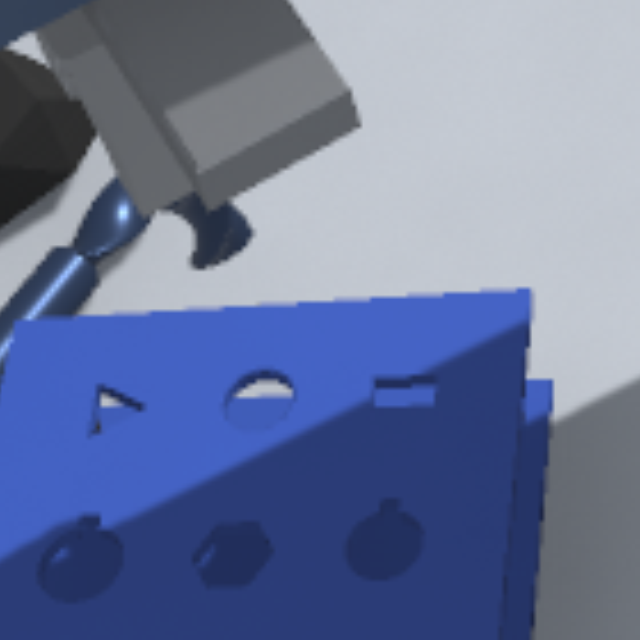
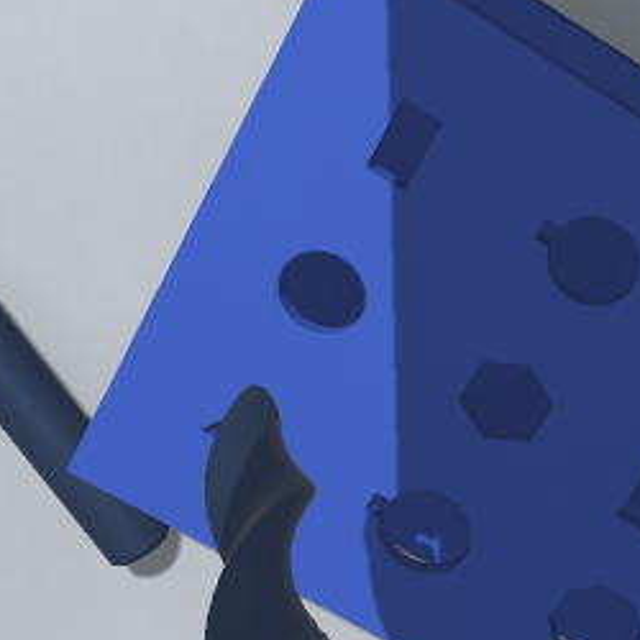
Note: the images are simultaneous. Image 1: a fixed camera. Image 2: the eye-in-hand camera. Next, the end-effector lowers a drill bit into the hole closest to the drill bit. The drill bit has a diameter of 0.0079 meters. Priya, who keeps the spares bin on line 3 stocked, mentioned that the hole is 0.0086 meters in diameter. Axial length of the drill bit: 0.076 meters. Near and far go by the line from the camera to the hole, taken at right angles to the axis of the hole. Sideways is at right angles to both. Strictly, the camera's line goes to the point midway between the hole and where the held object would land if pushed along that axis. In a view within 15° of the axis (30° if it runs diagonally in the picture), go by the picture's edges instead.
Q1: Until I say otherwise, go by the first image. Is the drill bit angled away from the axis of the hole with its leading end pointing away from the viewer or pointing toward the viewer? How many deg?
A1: Away, 19 degrees
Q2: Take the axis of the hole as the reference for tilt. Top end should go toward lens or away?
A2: away
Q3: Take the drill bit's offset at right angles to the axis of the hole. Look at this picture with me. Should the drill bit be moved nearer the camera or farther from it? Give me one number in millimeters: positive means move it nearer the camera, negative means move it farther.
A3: -5 mm
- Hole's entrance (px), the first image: [257, 400]
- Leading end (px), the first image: [221, 247]
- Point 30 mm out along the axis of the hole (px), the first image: [209, 248]
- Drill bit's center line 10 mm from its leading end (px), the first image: [205, 219]
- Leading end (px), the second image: [258, 428]
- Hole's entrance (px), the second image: [321, 294]
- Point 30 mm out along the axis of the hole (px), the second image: [220, 409]
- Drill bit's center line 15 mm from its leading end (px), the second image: [263, 531]
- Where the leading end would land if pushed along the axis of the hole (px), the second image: [368, 291]
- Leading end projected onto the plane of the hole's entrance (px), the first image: [276, 425]
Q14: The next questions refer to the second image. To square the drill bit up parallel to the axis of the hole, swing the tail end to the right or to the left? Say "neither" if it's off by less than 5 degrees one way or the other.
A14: Left
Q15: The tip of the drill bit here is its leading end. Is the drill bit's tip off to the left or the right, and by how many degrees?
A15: The left, 18°
